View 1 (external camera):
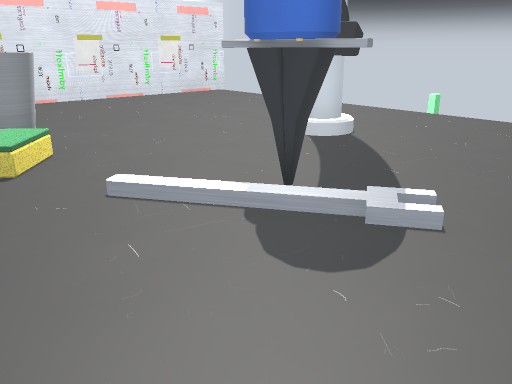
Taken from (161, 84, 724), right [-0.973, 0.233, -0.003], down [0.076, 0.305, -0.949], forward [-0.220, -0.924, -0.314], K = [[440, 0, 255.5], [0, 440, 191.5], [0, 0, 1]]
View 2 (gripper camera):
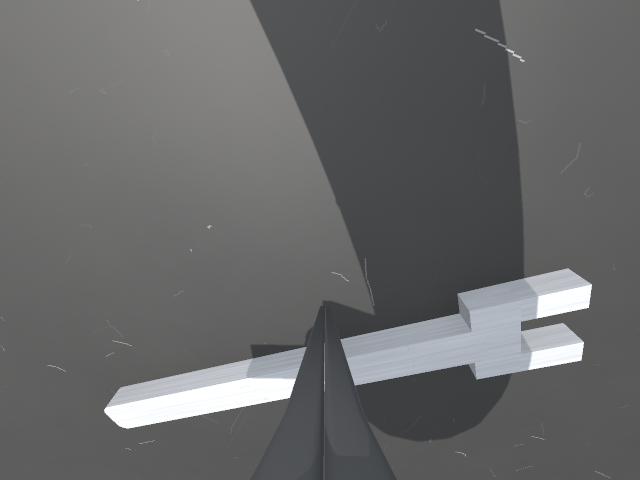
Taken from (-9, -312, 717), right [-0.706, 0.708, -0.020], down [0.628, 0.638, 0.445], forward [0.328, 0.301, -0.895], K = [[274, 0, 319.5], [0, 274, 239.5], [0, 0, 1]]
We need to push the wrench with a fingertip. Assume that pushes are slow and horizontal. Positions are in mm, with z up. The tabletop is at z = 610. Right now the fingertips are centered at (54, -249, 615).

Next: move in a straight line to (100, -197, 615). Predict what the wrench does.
It slides, and turns counterclockwise by about 10° (seen from above).

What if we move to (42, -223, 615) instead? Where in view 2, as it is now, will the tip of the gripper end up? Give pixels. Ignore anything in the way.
(379, 326)

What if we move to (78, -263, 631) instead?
(262, 347)
